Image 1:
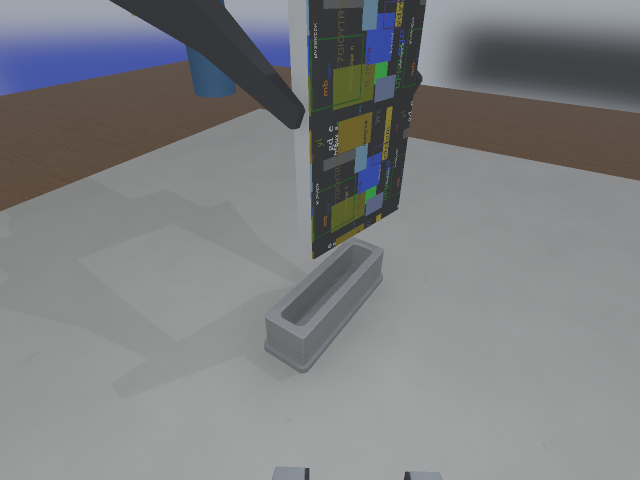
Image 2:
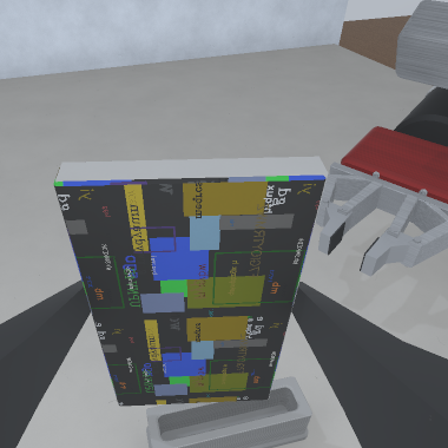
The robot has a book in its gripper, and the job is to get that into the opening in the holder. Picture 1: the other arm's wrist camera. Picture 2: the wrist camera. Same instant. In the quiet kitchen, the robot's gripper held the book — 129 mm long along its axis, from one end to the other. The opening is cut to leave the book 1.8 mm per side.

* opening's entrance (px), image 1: [331, 278]
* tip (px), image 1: [353, 229]
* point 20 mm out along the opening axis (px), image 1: [332, 251]
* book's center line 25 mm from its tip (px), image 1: [355, 191]
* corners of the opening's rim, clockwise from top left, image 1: [278, 313], [354, 242], [373, 249], [301, 326]
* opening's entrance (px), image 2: [229, 411]
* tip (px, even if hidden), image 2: [193, 394]
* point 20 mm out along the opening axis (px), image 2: [230, 392]
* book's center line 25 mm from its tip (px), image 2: [193, 367]
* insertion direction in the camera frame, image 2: [0.00, 0.72, 0.70]
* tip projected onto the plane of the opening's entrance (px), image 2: [194, 417]
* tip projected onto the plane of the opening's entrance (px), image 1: [350, 261]
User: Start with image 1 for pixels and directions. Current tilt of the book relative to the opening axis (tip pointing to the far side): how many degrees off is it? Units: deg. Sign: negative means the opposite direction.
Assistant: -1
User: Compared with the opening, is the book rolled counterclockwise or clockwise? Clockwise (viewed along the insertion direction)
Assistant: clockwise
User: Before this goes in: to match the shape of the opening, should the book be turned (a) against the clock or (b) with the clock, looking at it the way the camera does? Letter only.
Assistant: a
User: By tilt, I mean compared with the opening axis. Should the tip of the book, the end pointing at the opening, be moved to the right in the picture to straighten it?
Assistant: No
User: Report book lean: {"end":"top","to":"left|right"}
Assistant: {"end":"top","to":"left"}
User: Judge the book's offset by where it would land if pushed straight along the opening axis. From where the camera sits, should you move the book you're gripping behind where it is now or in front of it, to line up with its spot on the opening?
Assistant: In front
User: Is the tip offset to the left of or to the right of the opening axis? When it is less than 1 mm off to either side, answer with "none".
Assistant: right
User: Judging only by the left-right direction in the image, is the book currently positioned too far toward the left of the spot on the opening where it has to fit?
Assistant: No
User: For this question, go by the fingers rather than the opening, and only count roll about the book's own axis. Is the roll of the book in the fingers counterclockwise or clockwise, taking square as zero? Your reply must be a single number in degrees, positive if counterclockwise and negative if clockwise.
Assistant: 3
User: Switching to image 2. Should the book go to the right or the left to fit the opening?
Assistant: It should go to the right.
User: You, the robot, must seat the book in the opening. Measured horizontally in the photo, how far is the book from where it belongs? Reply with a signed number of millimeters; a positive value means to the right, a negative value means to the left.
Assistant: -19.5 mm
